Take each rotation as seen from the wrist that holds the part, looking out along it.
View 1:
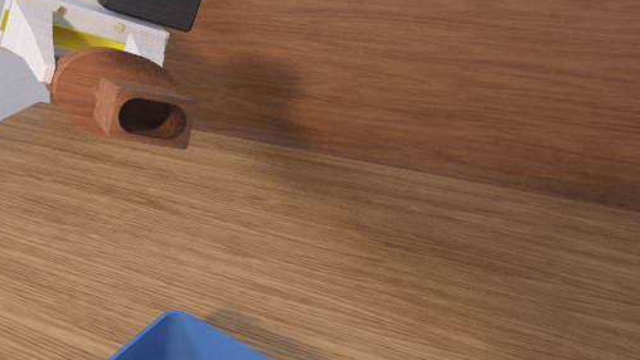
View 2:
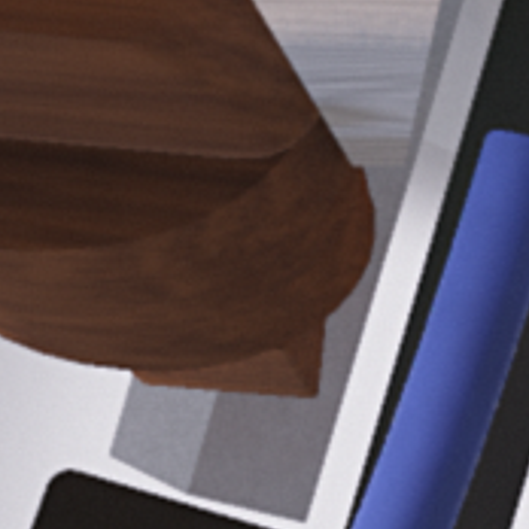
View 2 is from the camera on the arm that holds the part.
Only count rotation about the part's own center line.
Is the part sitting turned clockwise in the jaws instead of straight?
Yes
